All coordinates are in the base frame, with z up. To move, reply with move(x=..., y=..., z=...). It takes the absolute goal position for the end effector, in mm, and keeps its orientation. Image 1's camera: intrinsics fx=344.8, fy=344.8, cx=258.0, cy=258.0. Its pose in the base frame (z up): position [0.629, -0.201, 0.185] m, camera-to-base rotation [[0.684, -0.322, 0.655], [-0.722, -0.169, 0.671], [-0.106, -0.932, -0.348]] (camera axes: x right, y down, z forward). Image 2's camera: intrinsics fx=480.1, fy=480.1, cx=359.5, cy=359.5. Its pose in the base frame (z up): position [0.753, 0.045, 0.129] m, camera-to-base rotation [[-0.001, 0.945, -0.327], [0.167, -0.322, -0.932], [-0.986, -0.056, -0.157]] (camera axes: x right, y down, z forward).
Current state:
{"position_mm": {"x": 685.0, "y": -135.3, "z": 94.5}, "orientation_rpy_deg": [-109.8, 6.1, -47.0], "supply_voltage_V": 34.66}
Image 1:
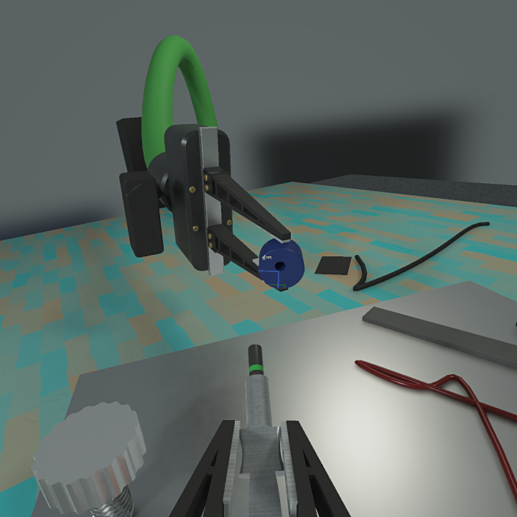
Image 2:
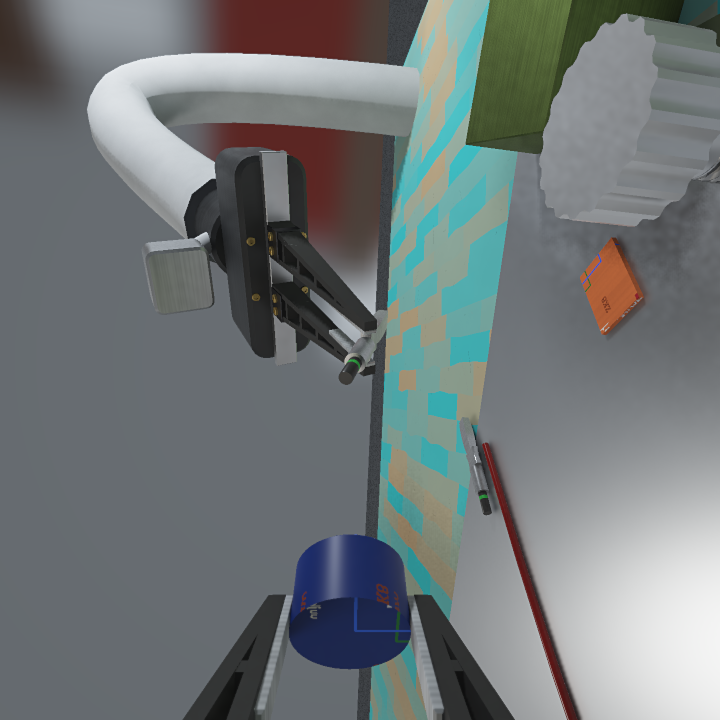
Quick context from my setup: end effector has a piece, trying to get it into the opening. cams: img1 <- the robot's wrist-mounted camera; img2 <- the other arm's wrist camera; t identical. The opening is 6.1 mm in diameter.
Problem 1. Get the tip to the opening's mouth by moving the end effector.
move(x=744.1, y=-98.9, z=99.7)
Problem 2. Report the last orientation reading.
[-109.8, 6.1, -47.0]
